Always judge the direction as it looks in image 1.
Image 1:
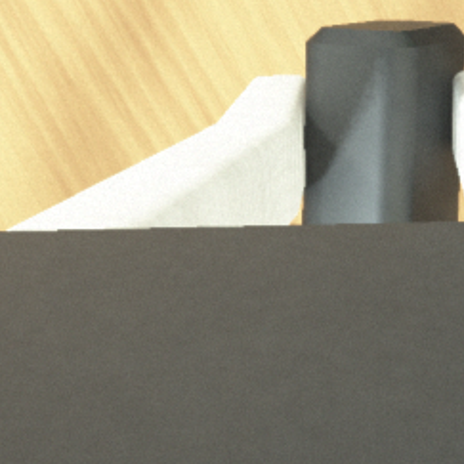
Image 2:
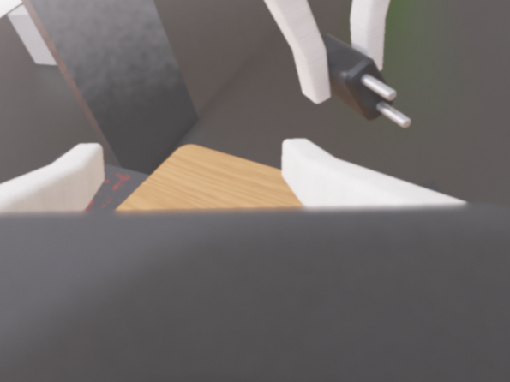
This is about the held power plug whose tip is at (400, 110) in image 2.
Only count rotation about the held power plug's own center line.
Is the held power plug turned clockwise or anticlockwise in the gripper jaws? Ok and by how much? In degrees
Clockwise, 18°

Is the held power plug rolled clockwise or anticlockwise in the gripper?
Clockwise
